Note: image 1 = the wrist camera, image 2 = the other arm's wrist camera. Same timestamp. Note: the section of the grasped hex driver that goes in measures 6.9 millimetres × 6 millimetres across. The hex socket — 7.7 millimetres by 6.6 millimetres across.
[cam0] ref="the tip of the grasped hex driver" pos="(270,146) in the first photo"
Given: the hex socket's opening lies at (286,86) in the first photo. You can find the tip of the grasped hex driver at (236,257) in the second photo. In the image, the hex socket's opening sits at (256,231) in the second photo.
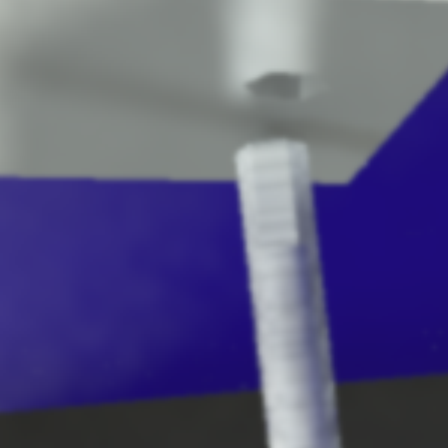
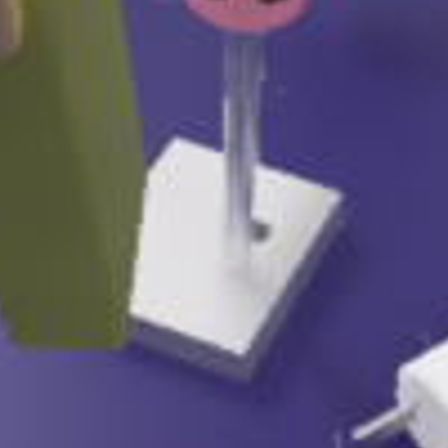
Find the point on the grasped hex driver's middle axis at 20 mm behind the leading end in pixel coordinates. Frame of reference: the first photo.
(294,353)

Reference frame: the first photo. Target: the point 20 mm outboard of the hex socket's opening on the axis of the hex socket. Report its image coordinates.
(295,316)

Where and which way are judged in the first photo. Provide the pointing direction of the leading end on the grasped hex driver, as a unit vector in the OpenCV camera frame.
[-0.11, -0.99, -0.07]

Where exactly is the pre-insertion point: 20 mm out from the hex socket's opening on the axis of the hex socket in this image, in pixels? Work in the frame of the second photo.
(254,170)

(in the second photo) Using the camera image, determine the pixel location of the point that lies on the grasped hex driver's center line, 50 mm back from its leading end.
(242,104)

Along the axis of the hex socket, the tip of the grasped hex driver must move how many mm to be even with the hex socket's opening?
2.2 mm

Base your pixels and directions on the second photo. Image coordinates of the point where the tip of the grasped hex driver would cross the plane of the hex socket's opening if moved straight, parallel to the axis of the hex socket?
(236,263)

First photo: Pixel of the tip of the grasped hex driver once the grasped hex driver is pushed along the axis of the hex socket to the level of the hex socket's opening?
(269,124)

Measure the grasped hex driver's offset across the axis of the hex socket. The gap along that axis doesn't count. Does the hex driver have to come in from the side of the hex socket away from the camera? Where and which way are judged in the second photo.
No

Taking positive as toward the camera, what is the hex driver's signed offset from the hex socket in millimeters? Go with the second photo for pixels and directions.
+9.8 mm

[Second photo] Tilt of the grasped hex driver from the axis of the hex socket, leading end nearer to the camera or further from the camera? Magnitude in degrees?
further, 4°

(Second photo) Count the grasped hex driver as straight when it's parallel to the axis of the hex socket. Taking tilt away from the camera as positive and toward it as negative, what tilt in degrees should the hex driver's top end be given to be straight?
+4°

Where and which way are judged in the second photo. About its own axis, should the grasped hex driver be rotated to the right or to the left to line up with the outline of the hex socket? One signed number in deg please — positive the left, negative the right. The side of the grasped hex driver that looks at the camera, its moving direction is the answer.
14

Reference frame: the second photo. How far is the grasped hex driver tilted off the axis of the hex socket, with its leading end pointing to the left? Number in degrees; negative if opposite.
3

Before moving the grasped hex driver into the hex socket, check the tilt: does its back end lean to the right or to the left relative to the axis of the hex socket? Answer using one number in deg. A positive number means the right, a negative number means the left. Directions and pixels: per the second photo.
3

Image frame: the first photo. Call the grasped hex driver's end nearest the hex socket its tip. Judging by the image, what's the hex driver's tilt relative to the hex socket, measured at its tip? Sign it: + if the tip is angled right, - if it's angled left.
-4°
